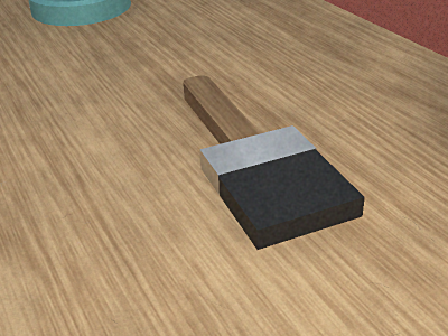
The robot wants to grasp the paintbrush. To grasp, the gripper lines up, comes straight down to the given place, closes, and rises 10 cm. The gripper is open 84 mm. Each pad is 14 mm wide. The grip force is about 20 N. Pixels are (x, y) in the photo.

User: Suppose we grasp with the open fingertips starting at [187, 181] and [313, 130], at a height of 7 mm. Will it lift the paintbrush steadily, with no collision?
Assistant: Yes
